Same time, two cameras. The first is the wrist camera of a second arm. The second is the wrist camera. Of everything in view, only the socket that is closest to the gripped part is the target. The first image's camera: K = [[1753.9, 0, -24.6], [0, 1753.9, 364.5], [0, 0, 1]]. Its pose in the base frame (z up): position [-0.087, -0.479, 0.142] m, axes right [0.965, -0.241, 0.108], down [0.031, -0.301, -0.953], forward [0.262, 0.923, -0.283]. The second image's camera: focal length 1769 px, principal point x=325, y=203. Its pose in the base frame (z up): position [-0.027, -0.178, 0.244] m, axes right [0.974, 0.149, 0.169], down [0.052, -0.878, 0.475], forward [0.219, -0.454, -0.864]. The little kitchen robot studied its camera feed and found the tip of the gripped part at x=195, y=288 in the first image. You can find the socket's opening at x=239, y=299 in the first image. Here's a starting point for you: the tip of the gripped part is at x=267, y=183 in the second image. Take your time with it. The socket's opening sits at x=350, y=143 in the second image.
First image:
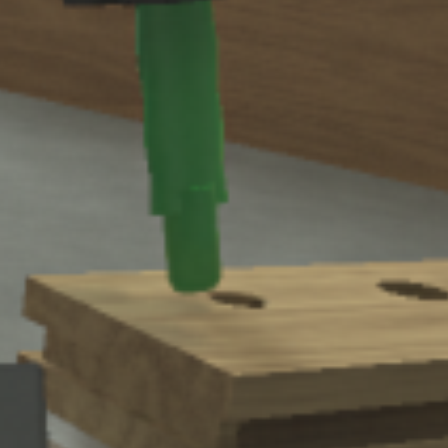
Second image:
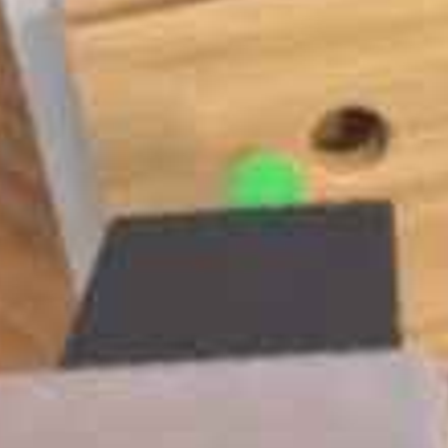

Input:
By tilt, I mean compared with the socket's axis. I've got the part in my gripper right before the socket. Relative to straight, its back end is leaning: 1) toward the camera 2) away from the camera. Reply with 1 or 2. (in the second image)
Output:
1
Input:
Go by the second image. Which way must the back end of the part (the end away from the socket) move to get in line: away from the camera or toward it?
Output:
Away from the camera
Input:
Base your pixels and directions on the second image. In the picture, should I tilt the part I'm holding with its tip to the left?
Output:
Yes
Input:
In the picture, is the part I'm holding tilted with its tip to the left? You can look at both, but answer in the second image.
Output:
No
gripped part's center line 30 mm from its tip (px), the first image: x=178, y=70
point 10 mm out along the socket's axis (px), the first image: x=249, y=230
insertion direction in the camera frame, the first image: [-0.11, 0.95, 0.28]
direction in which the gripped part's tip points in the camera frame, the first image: [0.10, 0.96, 0.24]
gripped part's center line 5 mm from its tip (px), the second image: x=265, y=201
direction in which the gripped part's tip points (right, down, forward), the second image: [0.01, -0.37, 0.93]
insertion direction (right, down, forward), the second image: [-0.17, -0.47, 0.86]
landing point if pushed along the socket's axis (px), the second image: x=264, y=172
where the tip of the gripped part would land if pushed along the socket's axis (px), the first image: x=193, y=304
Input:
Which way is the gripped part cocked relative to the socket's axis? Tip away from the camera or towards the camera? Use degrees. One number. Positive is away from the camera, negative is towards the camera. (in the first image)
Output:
-0.4
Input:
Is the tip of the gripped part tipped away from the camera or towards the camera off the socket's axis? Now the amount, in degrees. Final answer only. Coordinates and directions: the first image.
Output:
towards, 0.4 deg
